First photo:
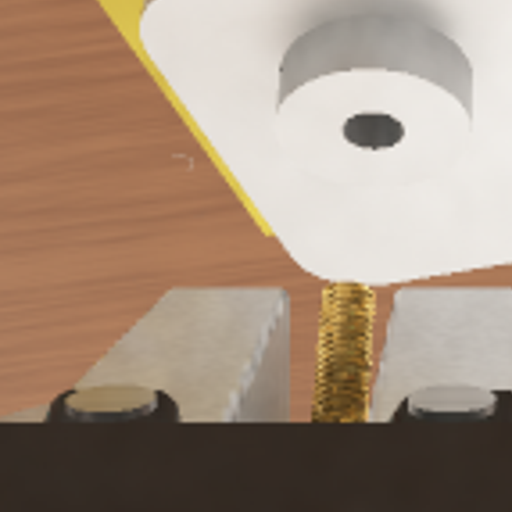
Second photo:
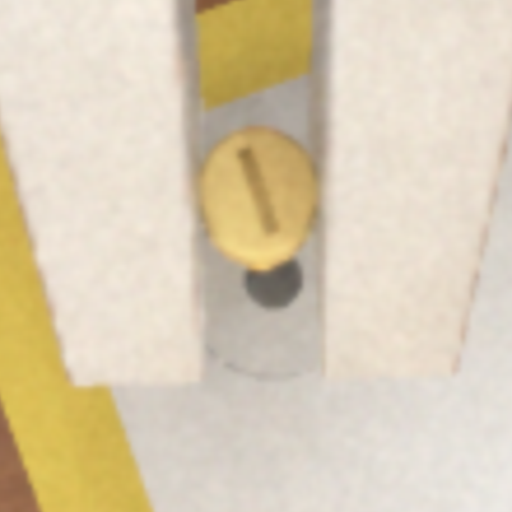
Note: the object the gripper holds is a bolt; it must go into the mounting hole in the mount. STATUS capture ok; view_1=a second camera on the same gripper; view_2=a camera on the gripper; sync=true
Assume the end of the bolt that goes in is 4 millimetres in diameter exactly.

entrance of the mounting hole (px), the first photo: [373, 131]
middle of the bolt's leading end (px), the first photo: [348, 294]
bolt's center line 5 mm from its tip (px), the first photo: [344, 355]
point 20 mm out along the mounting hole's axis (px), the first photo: [359, 359]
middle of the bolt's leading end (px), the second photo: [260, 243]
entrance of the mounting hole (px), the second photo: [273, 278]
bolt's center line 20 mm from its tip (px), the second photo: [258, 192]
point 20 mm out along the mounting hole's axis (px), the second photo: [274, 242]
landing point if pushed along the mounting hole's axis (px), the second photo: [260, 271]
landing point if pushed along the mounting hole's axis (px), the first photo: [359, 126]
